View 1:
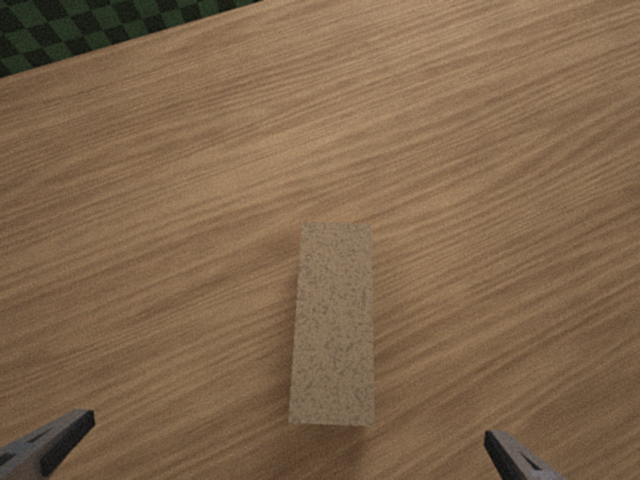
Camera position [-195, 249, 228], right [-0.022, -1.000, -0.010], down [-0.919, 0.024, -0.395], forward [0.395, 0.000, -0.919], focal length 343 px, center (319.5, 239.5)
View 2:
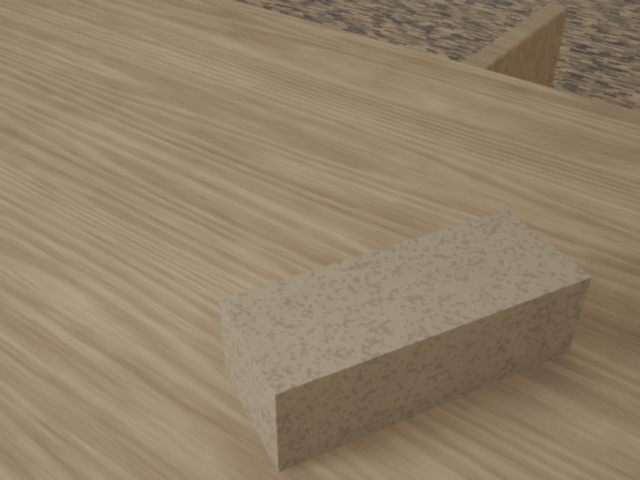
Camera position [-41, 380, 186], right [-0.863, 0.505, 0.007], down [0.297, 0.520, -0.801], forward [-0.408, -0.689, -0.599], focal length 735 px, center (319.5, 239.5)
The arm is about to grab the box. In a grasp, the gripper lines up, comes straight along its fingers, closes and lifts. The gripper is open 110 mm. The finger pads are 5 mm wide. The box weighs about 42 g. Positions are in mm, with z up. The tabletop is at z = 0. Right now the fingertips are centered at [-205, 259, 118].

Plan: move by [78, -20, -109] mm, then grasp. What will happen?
It's held firmly, and lifts cleanly.

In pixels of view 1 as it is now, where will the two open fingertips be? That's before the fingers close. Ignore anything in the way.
[252, 272] and [418, 279]

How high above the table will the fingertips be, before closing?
9 mm

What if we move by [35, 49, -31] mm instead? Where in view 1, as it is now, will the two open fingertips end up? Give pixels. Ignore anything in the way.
[43, 318] and [311, 330]

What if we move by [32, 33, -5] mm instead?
[29, 313] and [356, 327]
